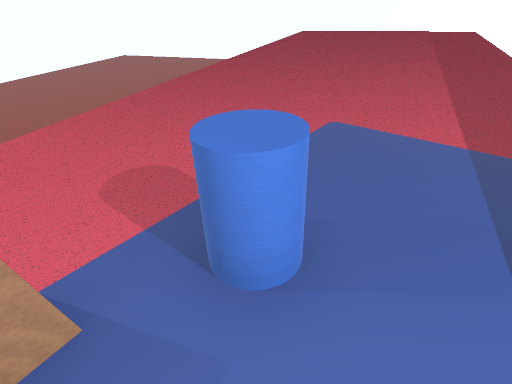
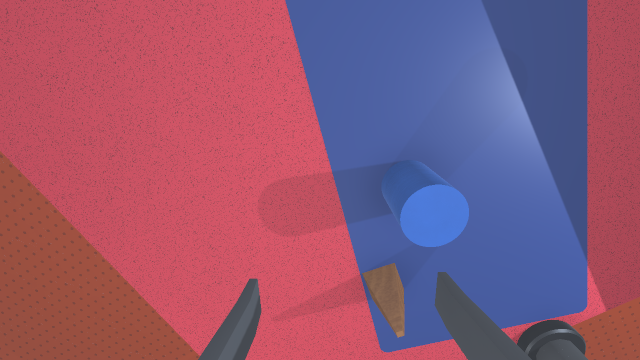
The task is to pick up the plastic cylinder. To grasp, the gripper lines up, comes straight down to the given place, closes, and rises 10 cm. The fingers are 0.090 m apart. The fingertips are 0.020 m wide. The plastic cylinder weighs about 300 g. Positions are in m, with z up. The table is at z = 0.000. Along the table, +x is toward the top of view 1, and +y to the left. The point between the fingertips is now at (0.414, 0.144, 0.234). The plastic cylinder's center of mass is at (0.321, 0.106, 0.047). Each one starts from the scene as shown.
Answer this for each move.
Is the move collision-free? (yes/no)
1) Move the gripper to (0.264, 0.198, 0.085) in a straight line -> yes
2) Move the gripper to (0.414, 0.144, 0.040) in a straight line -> yes
